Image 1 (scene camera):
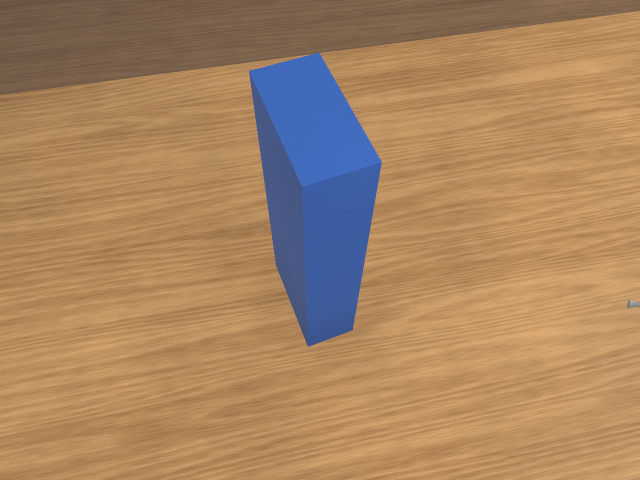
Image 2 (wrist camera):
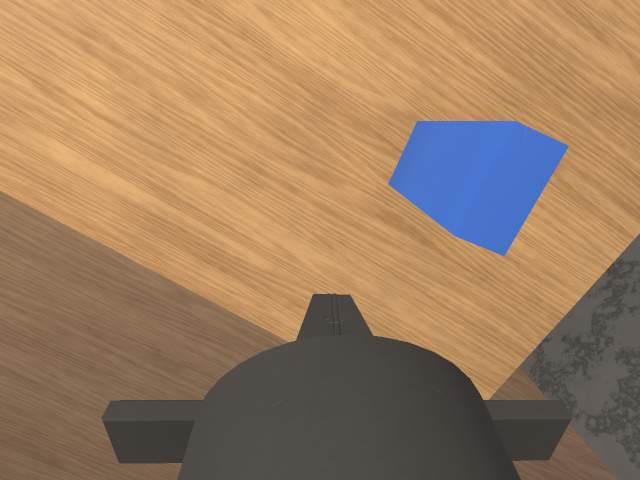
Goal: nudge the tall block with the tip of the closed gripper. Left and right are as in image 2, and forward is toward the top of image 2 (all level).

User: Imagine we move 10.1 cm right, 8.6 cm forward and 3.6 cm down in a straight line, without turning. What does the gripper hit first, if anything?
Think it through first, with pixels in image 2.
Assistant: Path of the gripper's tip: [330, 310] to [563, 84]
Height above the table: 13.6 cm to 10.0 cm
After 5.7 cm, a finger hits the tall block at [455, 235].
Answer: The tall block
